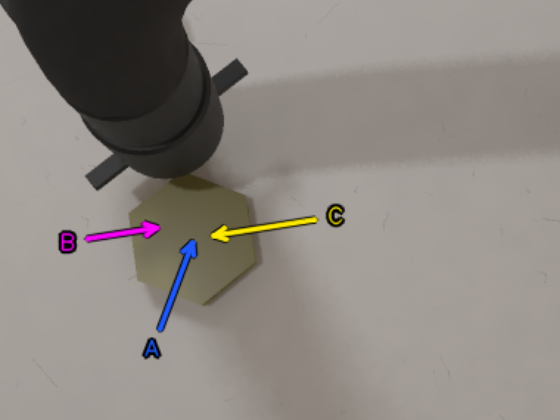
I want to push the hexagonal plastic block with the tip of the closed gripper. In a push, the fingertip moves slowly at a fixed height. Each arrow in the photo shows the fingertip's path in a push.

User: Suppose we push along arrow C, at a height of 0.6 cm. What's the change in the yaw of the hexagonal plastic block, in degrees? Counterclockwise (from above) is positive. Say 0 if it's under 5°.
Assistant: 0

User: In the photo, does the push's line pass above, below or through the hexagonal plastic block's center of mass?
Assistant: Through it

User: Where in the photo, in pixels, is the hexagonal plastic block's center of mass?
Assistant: [193, 238]

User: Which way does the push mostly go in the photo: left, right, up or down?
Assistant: left

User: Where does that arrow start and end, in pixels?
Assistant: From [314, 219] to [214, 235]
